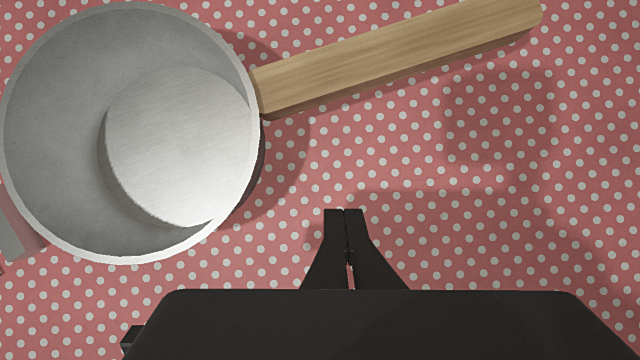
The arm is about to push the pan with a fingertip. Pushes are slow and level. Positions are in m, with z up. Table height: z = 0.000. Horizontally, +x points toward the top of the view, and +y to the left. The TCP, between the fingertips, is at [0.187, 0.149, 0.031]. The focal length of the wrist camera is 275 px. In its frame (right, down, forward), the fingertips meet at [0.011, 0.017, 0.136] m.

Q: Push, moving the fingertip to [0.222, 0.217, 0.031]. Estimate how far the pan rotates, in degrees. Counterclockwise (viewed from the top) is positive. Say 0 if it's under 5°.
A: 0

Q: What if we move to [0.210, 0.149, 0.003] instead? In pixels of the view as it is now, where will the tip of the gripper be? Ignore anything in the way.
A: [339, 173]

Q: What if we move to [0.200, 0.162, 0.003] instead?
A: [317, 190]
